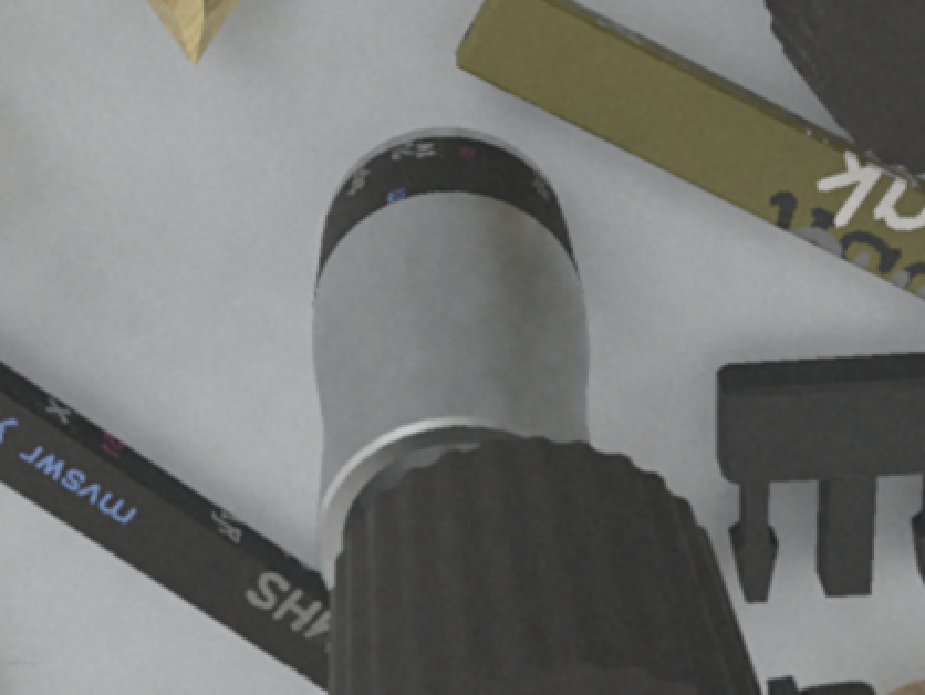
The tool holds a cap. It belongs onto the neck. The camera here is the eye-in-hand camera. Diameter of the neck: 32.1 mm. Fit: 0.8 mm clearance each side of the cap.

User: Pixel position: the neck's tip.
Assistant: (461, 546)
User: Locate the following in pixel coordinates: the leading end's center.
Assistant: (523, 597)
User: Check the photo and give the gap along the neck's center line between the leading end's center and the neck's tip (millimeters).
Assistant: 13 mm
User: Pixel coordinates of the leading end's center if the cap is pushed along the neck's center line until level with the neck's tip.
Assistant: (514, 522)
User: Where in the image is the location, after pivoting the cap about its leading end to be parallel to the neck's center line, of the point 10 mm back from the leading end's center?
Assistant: (531, 665)
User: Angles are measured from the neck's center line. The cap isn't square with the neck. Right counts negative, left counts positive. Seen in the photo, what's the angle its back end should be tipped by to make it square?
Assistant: 2°
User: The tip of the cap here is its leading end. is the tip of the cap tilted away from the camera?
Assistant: no
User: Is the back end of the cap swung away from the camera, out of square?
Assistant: Yes
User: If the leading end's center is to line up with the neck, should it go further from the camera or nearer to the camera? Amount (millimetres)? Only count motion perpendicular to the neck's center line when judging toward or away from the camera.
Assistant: further, 3 mm
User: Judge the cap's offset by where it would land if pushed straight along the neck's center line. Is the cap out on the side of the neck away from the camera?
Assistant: No
